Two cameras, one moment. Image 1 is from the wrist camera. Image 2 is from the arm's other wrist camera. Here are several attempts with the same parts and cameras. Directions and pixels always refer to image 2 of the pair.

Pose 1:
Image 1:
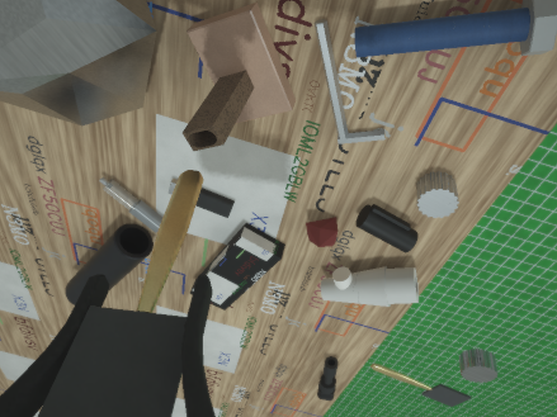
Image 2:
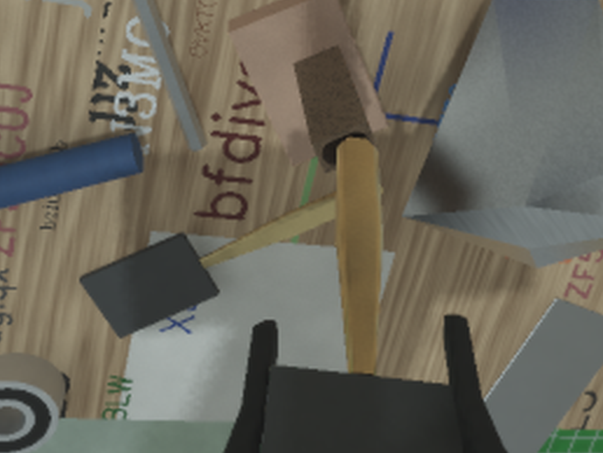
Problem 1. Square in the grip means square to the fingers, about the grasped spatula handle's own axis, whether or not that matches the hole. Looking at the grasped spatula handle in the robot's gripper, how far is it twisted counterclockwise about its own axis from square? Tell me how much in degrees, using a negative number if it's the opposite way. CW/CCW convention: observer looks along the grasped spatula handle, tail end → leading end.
-12
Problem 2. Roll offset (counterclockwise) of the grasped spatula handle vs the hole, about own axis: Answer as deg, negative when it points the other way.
-31
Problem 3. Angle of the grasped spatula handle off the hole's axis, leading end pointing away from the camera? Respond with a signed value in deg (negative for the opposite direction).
0
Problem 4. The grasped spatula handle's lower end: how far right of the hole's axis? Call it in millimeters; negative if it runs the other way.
3.3
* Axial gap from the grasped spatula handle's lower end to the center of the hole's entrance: 12.4 mm

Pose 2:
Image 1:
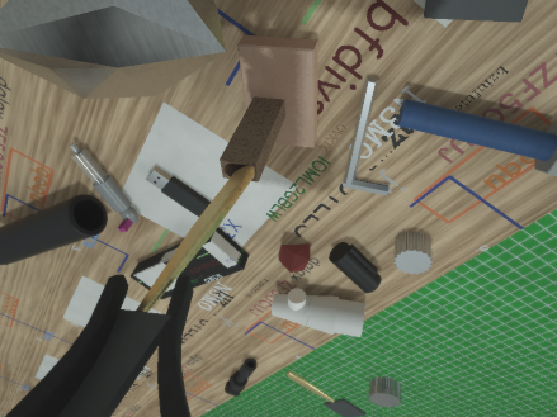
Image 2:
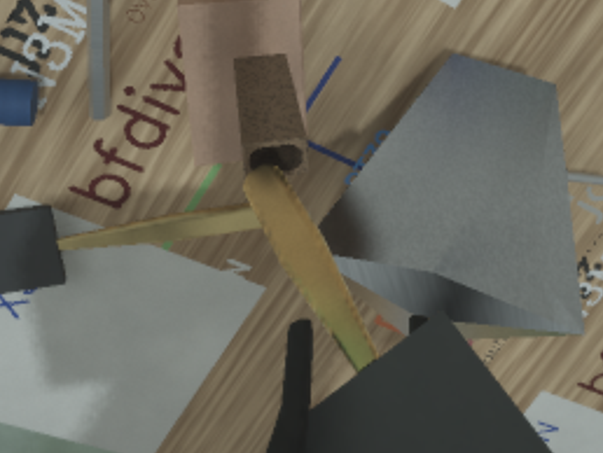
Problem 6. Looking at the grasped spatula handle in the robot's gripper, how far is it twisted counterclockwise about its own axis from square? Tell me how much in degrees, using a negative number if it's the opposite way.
26
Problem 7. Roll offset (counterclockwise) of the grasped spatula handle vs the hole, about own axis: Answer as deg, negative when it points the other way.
25
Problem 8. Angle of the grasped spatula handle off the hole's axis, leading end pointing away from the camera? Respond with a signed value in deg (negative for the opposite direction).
2
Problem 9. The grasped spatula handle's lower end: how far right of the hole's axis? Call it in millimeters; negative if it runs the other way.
-4.8
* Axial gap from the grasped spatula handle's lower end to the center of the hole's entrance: 0.8 mm

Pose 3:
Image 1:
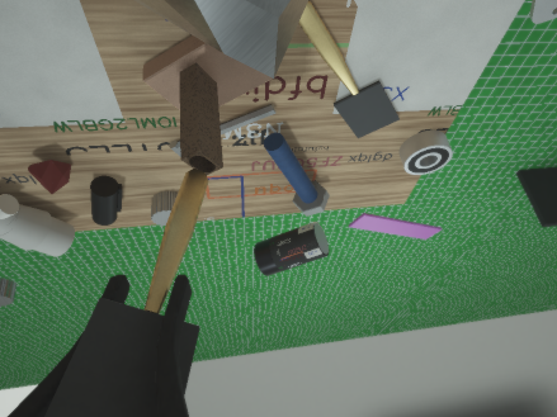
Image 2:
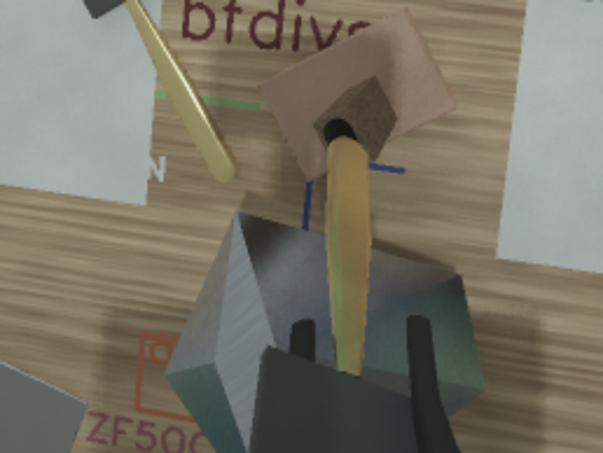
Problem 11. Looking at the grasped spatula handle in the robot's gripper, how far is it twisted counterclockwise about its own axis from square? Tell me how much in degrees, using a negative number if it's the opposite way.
-29
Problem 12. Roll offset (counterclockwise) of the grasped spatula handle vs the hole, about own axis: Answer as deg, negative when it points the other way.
32
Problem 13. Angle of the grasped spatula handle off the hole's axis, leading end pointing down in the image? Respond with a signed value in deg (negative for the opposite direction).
-19
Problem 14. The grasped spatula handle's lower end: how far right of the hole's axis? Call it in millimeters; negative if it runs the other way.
1.9
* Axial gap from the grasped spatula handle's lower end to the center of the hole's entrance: 3.4 mm

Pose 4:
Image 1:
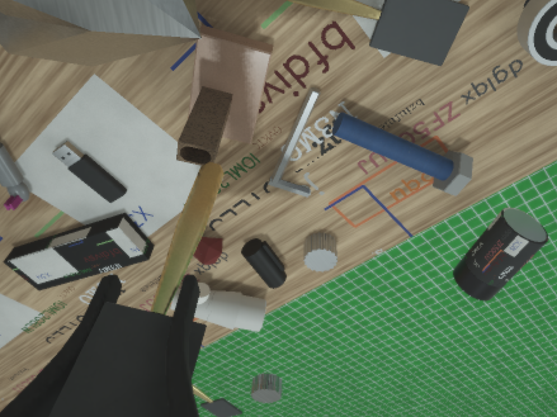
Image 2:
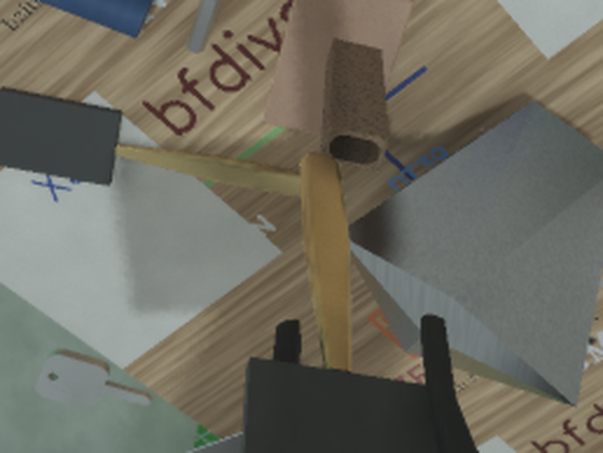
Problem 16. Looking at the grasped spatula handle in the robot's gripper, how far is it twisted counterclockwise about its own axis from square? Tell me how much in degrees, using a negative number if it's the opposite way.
-18
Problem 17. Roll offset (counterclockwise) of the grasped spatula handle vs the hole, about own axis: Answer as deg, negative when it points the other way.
-2
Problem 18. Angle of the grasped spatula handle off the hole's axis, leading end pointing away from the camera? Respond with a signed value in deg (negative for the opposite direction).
4
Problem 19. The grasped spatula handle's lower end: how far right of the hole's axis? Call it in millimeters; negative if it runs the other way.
-8.8
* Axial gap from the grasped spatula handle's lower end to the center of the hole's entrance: 5.3 mm

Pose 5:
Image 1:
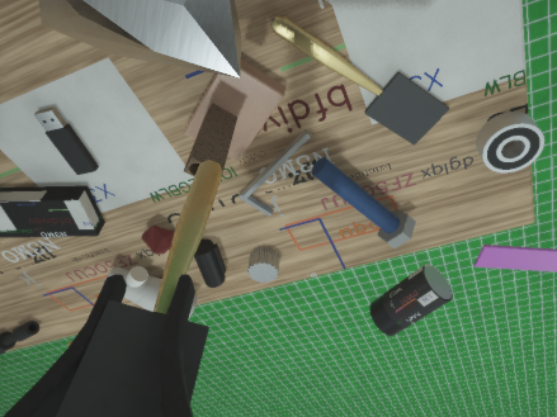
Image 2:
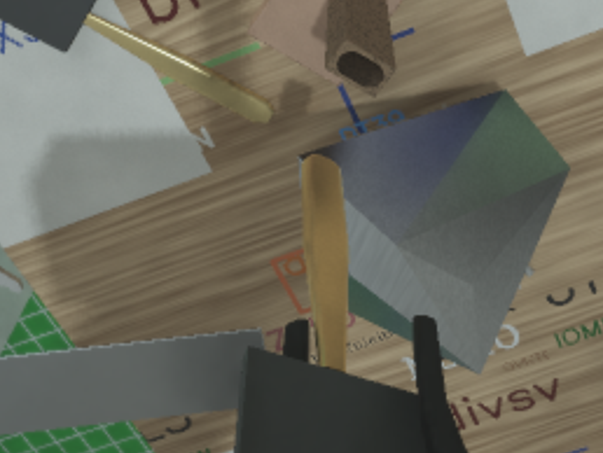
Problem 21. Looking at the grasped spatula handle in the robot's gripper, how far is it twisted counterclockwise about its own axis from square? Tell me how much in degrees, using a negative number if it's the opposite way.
-25
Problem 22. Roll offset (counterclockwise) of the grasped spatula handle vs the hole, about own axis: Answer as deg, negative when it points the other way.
10
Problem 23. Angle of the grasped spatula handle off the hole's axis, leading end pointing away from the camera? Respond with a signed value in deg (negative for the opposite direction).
4
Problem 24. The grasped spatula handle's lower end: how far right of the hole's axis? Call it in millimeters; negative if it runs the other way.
-9.8
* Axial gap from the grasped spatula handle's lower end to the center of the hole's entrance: 16.2 mm

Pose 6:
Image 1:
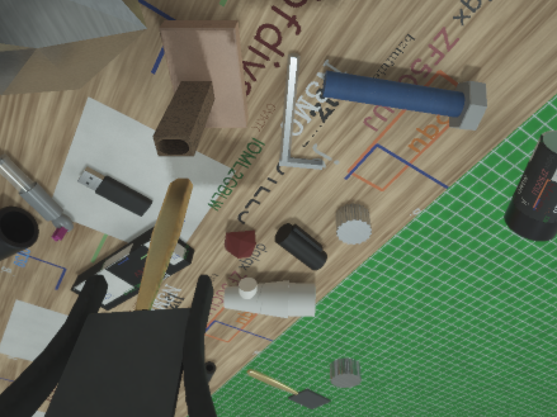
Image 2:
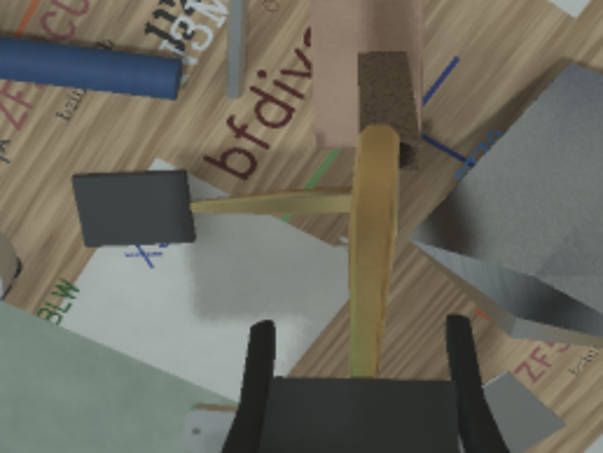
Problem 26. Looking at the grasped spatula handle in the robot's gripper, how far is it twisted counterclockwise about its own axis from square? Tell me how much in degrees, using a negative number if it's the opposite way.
0
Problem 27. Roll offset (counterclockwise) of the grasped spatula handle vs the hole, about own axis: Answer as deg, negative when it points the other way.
0
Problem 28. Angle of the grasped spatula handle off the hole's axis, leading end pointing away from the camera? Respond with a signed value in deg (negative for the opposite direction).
-4
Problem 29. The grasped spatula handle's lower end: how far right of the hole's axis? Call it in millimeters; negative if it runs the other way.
-2.3
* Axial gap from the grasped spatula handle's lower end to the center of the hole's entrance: 7.3 mm
